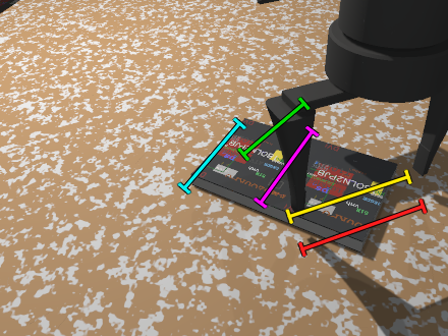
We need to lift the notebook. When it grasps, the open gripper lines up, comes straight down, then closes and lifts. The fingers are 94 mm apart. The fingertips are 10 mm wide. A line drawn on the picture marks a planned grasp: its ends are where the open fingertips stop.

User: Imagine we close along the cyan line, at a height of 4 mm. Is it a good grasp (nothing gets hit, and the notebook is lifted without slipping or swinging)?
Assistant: No
